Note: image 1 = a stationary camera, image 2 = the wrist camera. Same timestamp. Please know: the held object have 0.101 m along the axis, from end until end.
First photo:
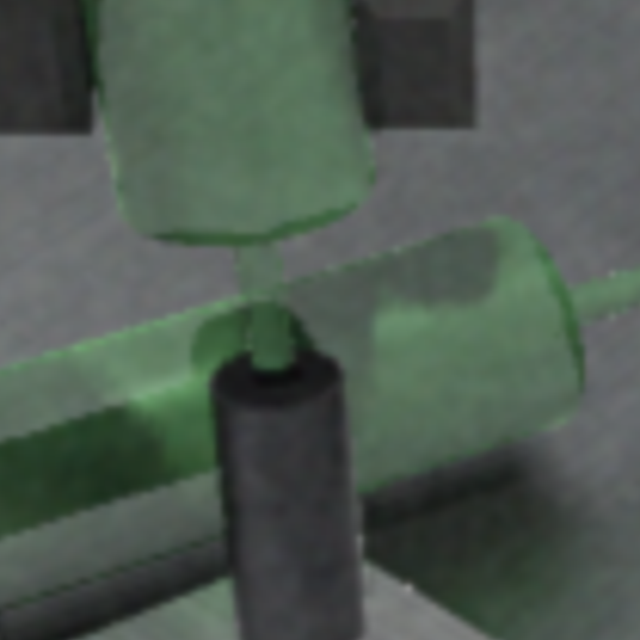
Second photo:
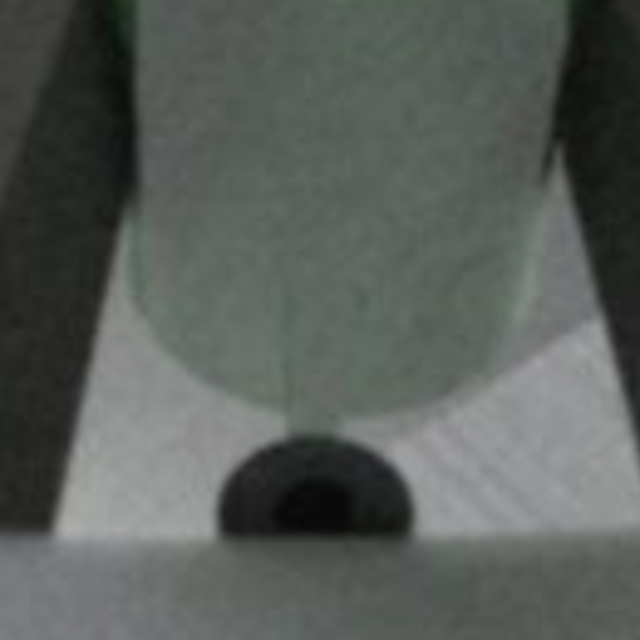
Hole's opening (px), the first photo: (276, 375)
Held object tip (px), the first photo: (273, 360)
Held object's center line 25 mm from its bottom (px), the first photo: (231, 87)
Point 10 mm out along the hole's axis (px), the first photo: (265, 270)
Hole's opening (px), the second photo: (315, 508)
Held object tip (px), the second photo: (314, 436)
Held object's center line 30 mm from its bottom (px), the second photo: (346, 59)
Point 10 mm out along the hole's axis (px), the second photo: (317, 408)
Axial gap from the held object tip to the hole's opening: 3 mm
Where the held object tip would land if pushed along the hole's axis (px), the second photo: (313, 465)
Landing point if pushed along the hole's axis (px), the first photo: (276, 392)
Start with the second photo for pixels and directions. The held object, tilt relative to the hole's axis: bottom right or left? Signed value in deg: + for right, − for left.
-2
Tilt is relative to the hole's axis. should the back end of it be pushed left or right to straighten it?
left
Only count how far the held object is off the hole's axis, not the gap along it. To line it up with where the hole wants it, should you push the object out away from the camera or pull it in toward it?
Pull in
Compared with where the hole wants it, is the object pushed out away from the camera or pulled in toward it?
Pushed out
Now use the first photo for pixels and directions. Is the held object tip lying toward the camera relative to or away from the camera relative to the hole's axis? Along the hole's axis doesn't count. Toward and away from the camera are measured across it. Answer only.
Toward
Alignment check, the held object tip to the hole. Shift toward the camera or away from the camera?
Away
